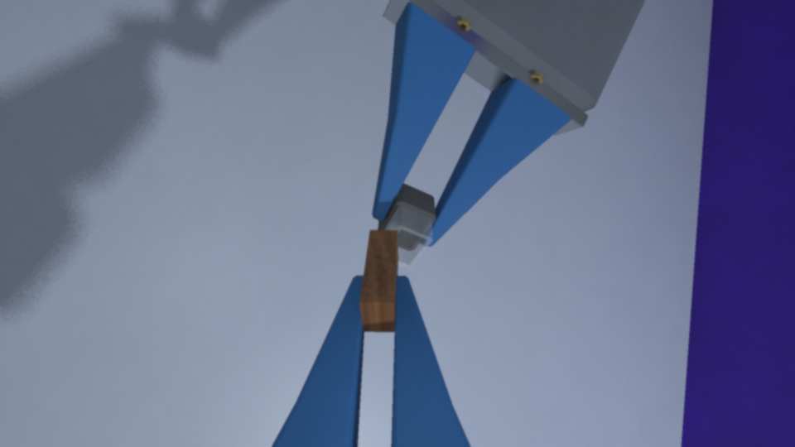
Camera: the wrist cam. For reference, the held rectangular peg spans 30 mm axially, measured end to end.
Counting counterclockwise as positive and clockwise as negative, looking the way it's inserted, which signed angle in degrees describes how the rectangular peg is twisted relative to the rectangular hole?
28°
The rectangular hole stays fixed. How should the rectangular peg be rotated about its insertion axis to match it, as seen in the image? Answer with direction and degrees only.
clockwise 28 degrees
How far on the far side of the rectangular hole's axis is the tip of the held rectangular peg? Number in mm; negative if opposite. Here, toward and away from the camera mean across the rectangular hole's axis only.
-3.1
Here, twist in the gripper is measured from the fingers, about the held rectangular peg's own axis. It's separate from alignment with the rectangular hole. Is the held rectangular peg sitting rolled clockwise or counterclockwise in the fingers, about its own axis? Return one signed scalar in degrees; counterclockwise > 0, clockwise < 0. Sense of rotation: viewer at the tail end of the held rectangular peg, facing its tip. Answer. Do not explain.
0
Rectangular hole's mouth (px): (405, 248)
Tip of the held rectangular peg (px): (384, 244)
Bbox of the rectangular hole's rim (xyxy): [383, 229, 427, 265]
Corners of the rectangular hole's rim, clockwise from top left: (401, 229), (427, 240), (408, 265), (383, 256)
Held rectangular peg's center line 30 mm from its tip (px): (378, 316)
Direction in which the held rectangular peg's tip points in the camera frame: [0.03, -0.61, 0.79]
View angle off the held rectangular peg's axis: 41 deg
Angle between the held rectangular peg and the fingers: 21 deg
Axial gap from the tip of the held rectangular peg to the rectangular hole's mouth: 2.3 mm
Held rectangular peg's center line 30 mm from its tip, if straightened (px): (378, 316)
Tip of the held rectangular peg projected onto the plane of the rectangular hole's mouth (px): (385, 240)
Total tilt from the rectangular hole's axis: 0 deg
